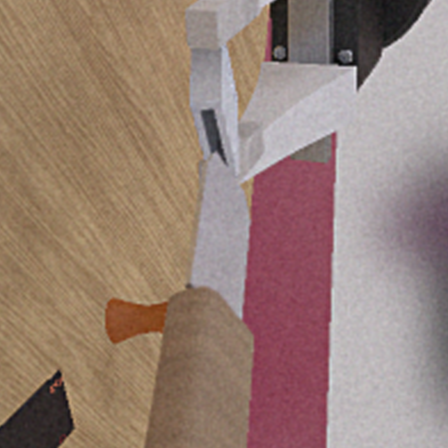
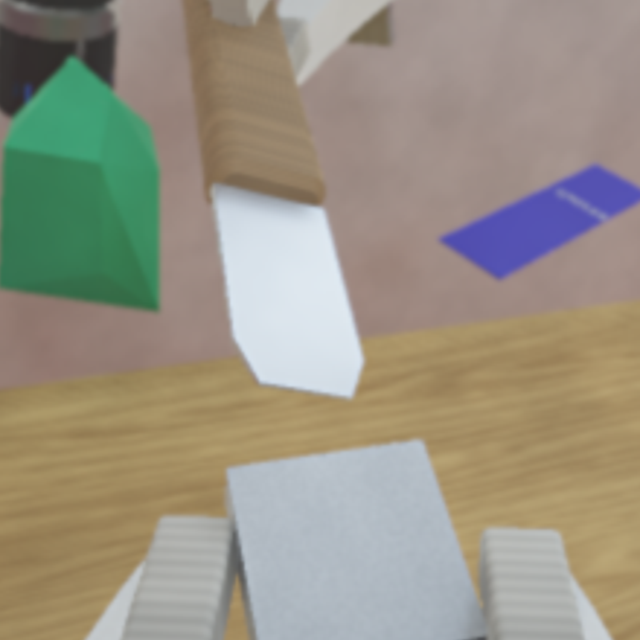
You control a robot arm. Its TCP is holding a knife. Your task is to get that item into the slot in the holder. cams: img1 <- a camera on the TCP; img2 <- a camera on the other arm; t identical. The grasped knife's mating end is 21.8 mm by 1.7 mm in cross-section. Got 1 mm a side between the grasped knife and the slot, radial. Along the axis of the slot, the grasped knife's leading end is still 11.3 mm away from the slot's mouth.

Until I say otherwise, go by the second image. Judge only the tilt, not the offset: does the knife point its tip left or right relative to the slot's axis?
Left
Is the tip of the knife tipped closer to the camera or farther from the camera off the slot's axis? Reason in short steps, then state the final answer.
Tip at (305, 391)
50 mm back along its center line: (266, 191)
If it were straight, that would be at (249, 176)
The difference has a component of 17.4 px farther from the camera
At about 3.99 px/mm, that's 17.4 / 3.99 = 4.4 mm
Its tail end leans asin(4.4 / 50) = 5° that way, so its tip points closer to the camera
Answer: Closer
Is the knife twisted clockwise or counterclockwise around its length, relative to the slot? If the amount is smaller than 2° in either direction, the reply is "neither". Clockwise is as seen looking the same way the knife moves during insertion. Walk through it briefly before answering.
Across its tip, its midline runs from (259, 383) to (350, 398)
Matched to the slot, that would run from (255, 395) to (354, 387)
So it's rolled about 19° counterclockwise
Answer: Counterclockwise
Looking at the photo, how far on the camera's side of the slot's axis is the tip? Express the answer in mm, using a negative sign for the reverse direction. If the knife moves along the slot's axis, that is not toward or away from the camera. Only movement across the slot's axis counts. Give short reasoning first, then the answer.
The second image: tip at (305, 391), slot at (323, 468)
The first image: tip at (229, 172), slot at (215, 143)
Let g be the gap along the axis, d the offset away from the second image's camera, and s the offset to the right in the second image
s ≈ 0.3 mm
In the second image it looks 11.5 mm out along the axis: 0.85 g - 0.53 d = 11.5
In the first image it looks 3.6 mm across the axis (right is positive): -1.0 d + 0.05 s = 3.6
Solving: g = 11.3 mm, d = -3.6 mm
Answer: 3.6
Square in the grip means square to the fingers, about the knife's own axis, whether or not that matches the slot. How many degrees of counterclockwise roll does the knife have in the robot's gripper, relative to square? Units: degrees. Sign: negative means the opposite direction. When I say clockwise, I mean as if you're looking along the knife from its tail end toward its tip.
32
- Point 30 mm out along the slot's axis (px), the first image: (215, 226)
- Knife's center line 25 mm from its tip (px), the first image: (221, 241)
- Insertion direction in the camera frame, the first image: [0.07, -0.78, 0.62]
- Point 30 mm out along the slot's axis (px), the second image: (283, 314)
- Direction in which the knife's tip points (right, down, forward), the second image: [0.18, 0.61, -0.77]
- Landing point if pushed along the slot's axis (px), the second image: (322, 455)
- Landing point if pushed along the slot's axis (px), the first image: (228, 143)
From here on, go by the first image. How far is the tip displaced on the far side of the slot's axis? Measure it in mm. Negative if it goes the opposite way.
-0.1
